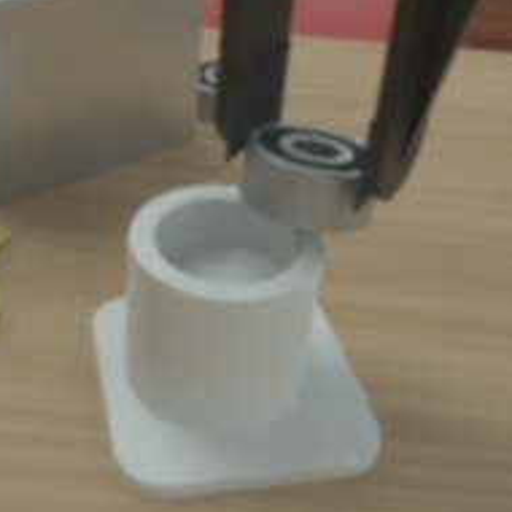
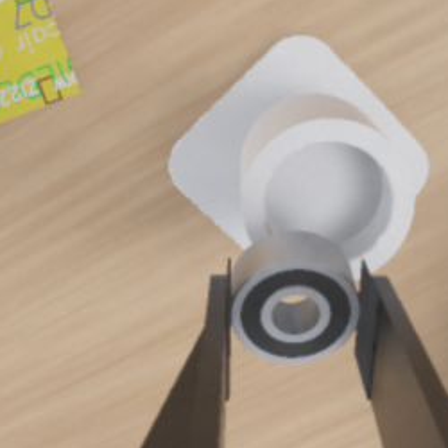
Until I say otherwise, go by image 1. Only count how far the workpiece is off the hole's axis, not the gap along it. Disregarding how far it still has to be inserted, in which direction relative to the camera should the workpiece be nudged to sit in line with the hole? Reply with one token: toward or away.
toward
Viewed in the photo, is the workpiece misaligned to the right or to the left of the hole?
Right
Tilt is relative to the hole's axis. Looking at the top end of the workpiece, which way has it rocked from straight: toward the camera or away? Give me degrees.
Away from the camera, 10°
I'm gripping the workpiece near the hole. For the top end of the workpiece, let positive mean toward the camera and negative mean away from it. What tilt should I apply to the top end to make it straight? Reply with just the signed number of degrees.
10
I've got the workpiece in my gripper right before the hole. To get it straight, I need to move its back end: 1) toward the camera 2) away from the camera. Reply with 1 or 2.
1
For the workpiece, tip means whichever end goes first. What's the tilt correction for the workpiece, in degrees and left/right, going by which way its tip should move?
4° right
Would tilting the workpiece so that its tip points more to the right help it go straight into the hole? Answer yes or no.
yes
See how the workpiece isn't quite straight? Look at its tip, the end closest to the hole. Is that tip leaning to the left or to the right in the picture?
Left
